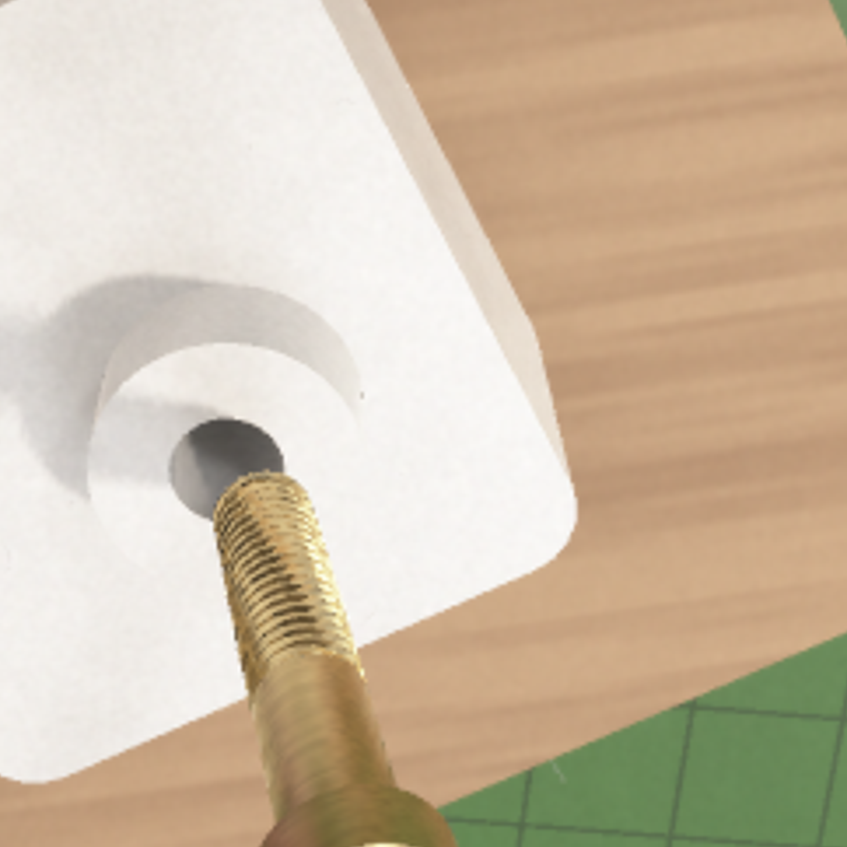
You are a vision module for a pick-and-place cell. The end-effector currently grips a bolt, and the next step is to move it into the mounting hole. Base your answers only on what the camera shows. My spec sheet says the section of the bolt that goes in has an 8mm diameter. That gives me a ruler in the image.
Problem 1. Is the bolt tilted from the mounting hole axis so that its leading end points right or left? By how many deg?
left, 9°

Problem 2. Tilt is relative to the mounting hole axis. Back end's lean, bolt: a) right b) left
a

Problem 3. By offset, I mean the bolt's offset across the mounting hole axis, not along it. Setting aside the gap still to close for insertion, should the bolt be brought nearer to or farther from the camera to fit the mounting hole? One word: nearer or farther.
farther

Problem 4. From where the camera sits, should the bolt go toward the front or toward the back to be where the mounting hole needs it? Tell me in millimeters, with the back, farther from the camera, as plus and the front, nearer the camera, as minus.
+1.5 mm

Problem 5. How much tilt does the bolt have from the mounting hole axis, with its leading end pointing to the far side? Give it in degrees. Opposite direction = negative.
1

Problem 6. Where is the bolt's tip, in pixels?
(262,515)

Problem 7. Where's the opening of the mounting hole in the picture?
(226,471)

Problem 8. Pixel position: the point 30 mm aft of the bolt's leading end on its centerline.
(327,770)

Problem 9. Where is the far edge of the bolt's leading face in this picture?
(259,559)

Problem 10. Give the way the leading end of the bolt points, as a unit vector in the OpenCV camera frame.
[-0.18, -0.24, 0.95]

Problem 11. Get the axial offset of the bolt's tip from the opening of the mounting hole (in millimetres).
8.9 mm

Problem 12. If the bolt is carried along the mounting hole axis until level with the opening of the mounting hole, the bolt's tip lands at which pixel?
(265,455)

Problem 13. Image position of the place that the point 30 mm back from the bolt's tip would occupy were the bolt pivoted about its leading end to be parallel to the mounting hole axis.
(250,776)
